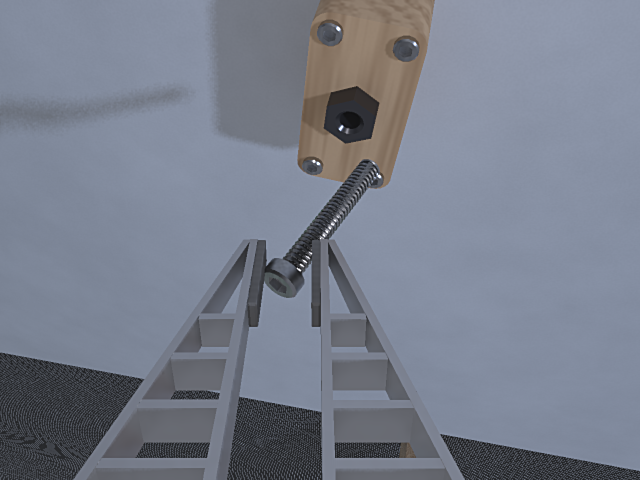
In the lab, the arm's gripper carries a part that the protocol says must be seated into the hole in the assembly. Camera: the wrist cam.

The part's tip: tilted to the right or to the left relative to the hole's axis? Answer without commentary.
Right

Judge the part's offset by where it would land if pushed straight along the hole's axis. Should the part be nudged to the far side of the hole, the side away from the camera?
Yes

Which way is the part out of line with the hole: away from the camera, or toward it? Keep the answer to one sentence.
It is out of line toward the camera.

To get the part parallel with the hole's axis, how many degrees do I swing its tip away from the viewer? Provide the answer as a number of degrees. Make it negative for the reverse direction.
4

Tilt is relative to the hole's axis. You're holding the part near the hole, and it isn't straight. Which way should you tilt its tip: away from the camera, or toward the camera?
away
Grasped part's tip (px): (370, 167)
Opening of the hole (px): (349, 122)
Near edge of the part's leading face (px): (372, 159)
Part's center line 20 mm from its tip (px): (330, 218)
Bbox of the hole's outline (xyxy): [338, 114, 360, 131]
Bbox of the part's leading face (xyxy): [360, 158, 380, 176]
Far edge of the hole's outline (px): (347, 130)
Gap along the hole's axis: 23 mm
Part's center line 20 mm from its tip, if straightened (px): (358, 225)
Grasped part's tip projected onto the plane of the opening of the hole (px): (382, 111)
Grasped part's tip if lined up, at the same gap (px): (335, 178)
